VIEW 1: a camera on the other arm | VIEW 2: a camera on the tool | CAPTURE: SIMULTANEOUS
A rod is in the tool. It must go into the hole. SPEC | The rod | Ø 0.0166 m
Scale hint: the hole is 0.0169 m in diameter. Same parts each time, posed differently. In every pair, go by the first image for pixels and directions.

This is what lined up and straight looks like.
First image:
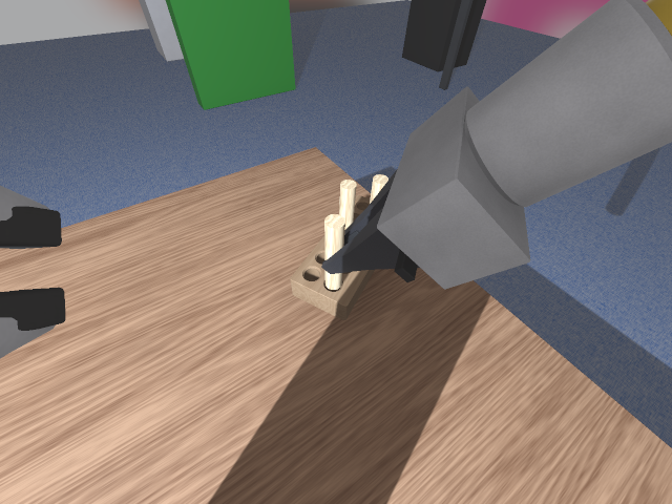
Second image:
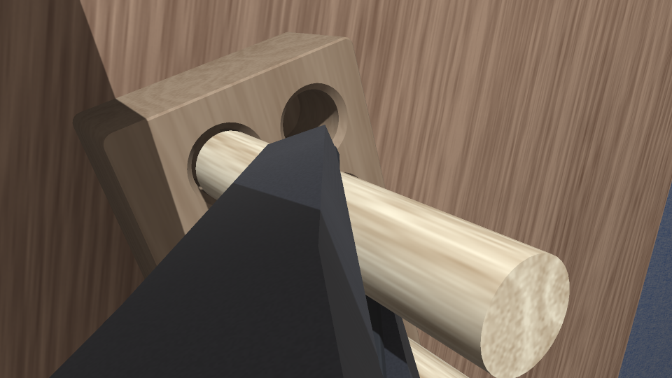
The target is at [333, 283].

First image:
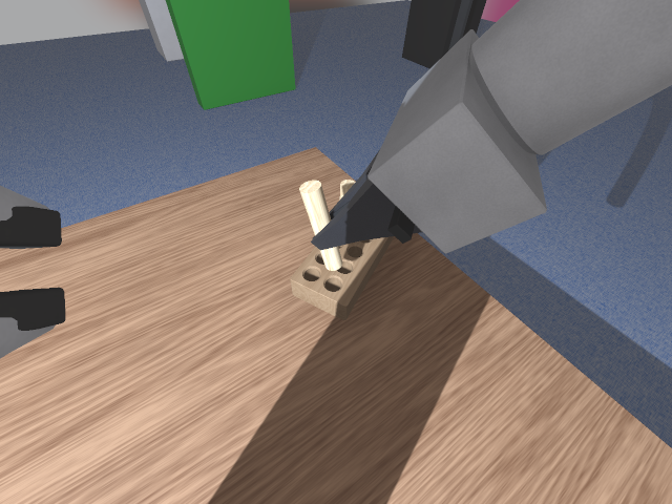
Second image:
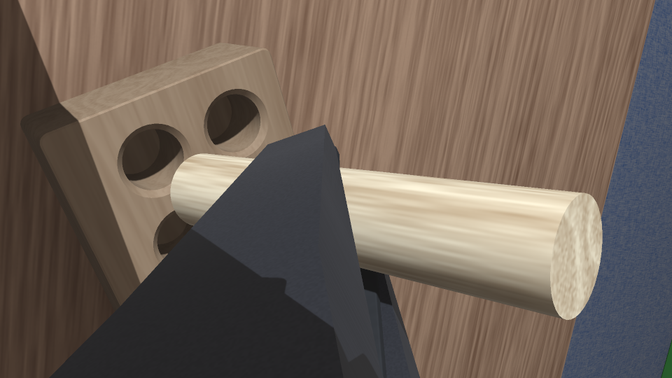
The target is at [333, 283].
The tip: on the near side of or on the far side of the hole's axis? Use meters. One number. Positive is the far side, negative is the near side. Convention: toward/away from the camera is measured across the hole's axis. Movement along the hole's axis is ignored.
0.0000

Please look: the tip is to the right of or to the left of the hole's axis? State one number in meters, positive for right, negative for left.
0.0000

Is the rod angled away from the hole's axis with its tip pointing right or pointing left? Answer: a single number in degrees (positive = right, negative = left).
+13

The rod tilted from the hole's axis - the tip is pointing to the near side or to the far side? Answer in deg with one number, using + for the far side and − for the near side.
-4

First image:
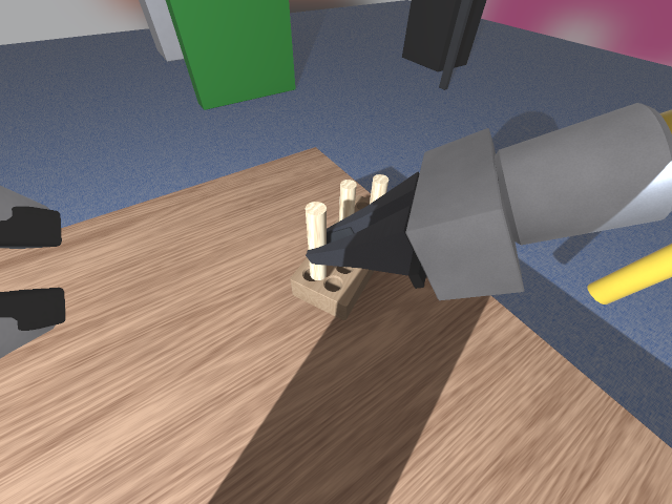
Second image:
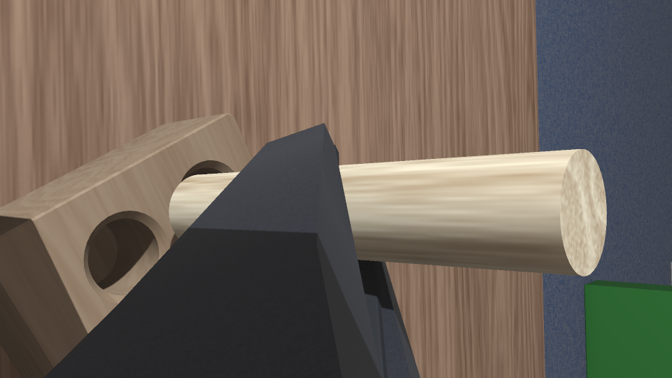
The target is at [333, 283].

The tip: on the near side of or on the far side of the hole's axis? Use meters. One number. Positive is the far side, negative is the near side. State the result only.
+0.0059

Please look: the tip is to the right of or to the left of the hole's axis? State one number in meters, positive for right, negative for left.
-0.0151

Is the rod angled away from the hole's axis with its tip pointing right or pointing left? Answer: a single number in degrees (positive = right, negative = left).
0

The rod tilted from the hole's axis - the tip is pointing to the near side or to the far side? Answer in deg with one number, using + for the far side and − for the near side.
0
